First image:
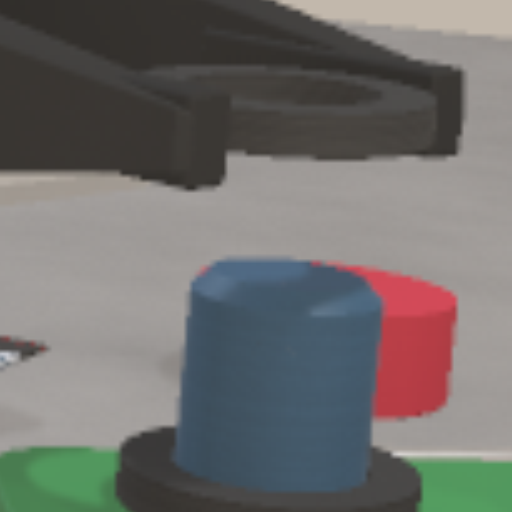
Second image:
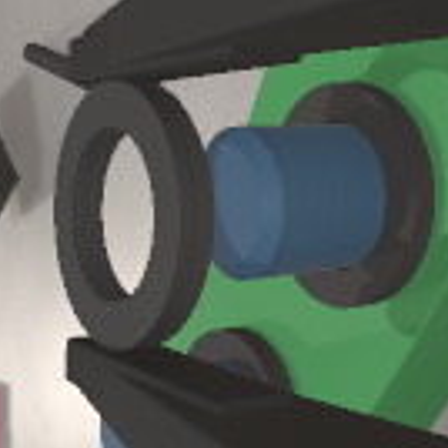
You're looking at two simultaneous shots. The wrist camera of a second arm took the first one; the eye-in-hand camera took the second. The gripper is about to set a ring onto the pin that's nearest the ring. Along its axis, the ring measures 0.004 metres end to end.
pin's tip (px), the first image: (288, 273)
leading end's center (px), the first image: (281, 132)
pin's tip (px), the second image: (223, 204)
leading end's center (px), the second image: (142, 214)
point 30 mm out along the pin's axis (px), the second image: (9, 219)
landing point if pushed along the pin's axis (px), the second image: (237, 206)
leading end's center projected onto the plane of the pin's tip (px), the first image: (268, 267)
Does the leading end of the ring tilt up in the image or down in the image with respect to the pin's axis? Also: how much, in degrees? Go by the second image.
2° down
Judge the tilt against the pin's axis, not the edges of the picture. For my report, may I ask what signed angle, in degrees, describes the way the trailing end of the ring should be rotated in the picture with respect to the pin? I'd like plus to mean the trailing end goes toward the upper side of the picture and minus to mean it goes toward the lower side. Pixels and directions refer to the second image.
-2°
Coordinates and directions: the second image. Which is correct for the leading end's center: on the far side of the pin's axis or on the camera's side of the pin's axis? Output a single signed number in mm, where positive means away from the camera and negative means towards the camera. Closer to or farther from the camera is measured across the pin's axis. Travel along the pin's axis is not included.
-2.9
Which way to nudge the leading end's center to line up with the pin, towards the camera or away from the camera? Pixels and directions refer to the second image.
away
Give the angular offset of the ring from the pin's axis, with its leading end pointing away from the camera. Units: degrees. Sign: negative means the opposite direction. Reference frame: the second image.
0
